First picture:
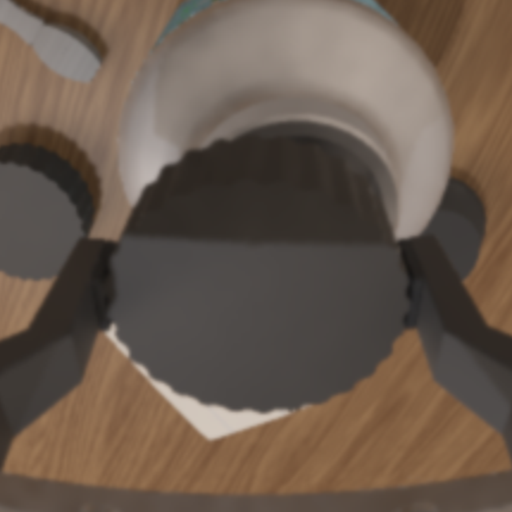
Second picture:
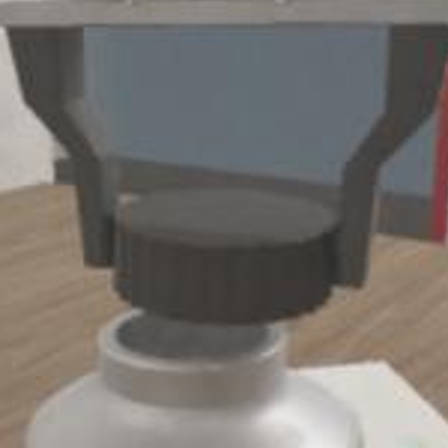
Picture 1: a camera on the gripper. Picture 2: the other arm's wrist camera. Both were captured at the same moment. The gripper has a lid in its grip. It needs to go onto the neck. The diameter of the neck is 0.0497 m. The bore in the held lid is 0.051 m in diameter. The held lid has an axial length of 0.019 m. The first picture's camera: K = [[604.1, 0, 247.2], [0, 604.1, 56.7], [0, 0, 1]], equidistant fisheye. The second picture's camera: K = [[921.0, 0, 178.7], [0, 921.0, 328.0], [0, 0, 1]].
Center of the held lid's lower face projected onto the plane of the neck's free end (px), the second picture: (222, 331)
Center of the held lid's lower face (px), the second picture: (222, 286)
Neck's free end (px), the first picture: (294, 217)
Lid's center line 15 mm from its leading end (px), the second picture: (224, 229)
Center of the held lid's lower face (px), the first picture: (259, 257)
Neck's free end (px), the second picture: (191, 331)
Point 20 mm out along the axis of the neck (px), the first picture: (299, 270)
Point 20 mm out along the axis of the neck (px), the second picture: (190, 258)
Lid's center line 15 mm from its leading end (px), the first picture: (256, 301)
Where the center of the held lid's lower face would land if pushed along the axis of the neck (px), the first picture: (258, 226)
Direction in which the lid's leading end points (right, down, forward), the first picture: [0.05, -0.26, 0.96]
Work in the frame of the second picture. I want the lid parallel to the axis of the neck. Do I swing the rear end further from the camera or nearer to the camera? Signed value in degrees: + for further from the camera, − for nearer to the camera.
1.5
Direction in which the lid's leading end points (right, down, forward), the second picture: [-0.01, 0.93, 0.37]
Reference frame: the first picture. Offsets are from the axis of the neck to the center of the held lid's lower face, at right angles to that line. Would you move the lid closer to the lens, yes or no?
Yes
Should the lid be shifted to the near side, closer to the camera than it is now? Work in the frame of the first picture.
Yes
